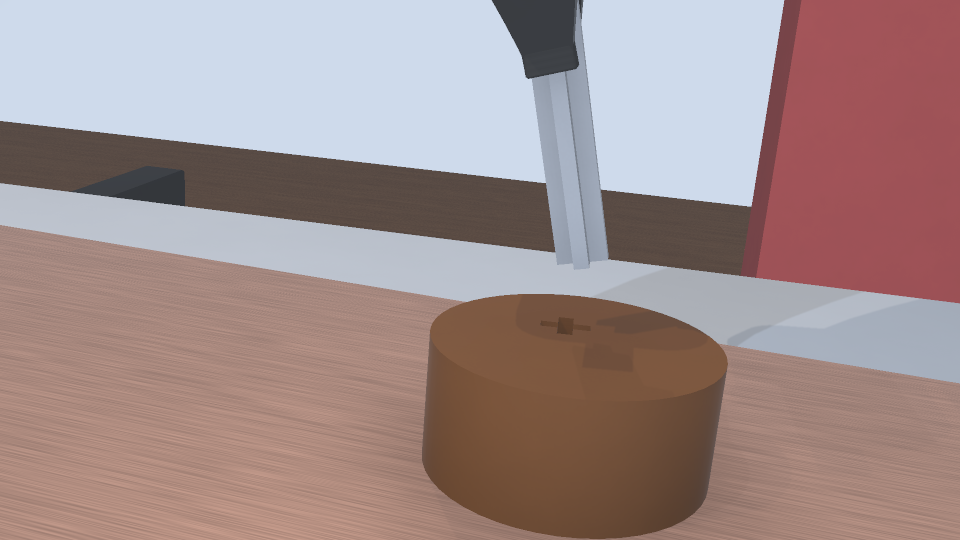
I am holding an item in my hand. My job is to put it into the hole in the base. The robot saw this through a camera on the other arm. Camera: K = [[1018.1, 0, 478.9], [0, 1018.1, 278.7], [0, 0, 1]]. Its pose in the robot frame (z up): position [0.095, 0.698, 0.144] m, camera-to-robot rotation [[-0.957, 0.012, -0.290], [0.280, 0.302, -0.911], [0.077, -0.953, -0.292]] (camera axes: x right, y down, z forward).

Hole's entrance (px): (565, 325)
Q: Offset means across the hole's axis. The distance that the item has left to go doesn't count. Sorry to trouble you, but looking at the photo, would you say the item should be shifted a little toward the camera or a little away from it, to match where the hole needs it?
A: away
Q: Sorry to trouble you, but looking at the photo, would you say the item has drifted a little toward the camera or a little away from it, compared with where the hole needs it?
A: toward
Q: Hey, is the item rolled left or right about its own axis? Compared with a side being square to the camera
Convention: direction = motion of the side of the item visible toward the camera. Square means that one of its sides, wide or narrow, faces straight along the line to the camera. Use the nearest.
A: Left
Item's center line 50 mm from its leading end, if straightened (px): (601, 91)
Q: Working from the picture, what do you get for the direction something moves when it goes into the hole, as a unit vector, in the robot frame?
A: [0.00, 0.00, -1.00]
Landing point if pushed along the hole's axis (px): (574, 331)
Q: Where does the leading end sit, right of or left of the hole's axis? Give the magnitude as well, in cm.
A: Right, 0.3 cm
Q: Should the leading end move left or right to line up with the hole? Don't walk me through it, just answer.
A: Left
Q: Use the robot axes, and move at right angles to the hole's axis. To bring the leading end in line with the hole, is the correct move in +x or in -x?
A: +x
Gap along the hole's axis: 2.3 cm
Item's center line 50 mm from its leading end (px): (562, 95)
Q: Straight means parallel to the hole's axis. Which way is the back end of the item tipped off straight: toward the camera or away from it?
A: The back end is tipped toward the camera.
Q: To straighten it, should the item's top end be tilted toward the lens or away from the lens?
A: Away from the lens, 6 degrees.
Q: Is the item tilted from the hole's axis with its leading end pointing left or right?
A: Right
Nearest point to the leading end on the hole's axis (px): (573, 255)
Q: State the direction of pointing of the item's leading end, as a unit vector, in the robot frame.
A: [-0.24, 0.00, -0.97]
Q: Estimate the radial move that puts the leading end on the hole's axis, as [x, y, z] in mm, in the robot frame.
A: [1.3, -4.8, 0.0]
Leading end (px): (582, 259)
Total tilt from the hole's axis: 14°
